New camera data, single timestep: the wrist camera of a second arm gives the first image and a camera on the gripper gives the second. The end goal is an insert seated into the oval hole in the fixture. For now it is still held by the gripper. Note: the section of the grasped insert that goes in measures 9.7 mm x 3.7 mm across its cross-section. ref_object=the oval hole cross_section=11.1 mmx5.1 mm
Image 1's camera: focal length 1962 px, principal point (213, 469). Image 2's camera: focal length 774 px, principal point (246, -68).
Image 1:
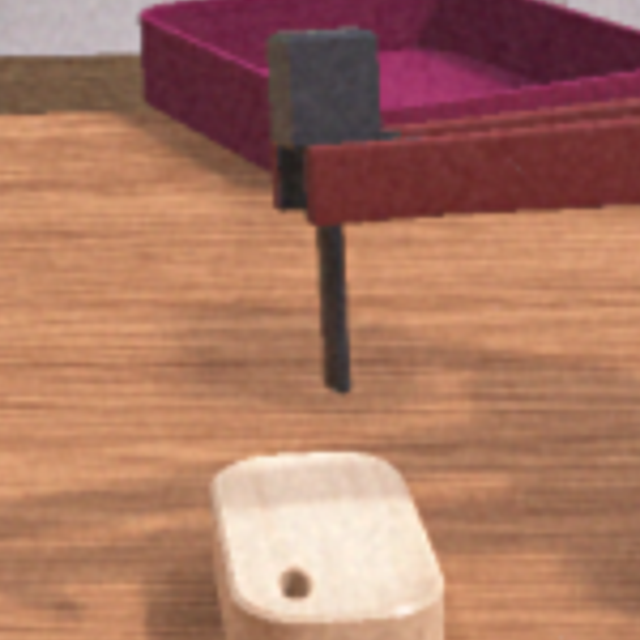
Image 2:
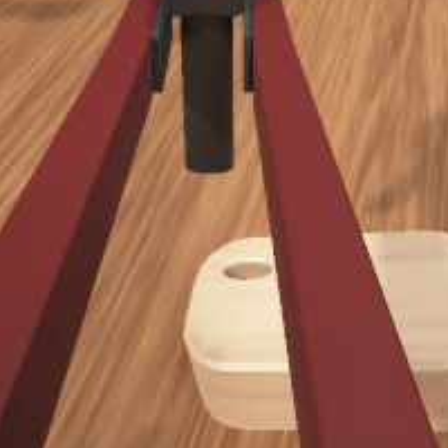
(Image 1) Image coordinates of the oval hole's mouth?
(293, 582)

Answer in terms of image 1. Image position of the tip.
(337, 388)

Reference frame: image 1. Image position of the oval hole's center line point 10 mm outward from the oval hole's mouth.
(292, 527)

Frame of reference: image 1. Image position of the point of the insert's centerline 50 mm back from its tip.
(322, 64)

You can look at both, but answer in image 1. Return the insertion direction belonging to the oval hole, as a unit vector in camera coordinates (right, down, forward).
[0.03, 0.91, 0.42]

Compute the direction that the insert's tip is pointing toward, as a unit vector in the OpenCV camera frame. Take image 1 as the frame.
[0.06, 0.97, 0.25]

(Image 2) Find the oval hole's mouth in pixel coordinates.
(247, 268)

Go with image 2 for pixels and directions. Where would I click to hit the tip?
(209, 168)

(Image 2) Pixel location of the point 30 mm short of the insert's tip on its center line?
(206, 38)

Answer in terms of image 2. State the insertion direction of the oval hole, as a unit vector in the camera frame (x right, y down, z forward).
[0.18, 0.91, 0.36]

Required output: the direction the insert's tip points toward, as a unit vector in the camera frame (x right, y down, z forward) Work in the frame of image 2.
[0.00, 0.92, 0.38]

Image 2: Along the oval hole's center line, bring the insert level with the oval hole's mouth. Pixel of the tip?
(240, 295)

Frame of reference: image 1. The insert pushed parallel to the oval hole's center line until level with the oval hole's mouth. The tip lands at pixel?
(338, 580)

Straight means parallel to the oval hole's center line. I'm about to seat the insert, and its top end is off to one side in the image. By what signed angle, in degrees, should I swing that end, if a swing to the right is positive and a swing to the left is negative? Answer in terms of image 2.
-10°

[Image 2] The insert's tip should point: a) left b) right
b

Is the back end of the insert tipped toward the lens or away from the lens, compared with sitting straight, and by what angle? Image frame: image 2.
Toward the lens, 3°

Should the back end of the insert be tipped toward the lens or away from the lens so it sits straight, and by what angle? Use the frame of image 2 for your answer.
Away from the lens, 3°

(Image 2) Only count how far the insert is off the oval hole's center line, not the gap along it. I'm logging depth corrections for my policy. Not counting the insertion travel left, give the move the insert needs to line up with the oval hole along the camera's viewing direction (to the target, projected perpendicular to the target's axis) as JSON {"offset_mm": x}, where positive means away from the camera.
{"offset_mm": 6.9}

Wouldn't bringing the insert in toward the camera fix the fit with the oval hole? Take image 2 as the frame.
No

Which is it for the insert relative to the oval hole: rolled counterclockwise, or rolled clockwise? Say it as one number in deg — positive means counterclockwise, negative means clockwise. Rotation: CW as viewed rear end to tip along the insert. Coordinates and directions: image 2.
8

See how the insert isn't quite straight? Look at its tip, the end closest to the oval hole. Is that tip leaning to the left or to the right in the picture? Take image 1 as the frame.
Right
